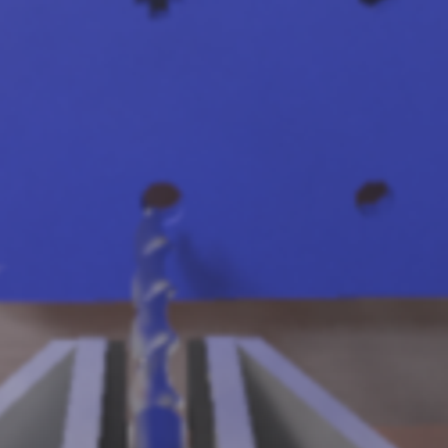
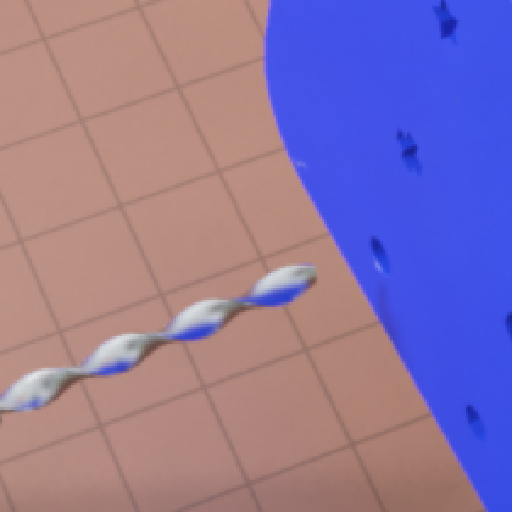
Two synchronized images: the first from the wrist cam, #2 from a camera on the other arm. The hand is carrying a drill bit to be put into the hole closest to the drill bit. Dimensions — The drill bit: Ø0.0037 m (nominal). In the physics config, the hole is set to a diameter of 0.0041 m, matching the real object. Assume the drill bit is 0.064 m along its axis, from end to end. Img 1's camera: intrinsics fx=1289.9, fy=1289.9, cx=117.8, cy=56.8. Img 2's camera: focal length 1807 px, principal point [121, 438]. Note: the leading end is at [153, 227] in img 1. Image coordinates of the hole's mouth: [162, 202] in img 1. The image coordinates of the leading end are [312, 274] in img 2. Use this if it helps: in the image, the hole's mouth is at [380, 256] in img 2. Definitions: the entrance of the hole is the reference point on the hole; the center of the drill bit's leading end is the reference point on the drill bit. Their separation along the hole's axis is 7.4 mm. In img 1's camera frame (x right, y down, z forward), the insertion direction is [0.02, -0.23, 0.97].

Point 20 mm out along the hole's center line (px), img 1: [166, 284]
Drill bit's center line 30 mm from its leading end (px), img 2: [46, 386]
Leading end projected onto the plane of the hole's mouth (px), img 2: [376, 248]
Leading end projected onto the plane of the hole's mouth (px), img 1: [153, 200]
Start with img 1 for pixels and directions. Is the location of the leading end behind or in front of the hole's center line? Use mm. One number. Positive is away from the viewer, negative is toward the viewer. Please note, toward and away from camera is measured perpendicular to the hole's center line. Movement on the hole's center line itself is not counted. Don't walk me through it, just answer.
-0.3
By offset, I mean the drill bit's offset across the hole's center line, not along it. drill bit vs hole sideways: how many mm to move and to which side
0.9 mm, right
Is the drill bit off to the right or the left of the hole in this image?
The left
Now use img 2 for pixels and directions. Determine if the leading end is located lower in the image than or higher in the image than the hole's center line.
Higher
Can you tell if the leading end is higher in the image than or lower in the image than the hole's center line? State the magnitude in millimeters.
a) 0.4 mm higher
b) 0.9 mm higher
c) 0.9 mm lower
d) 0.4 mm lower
b
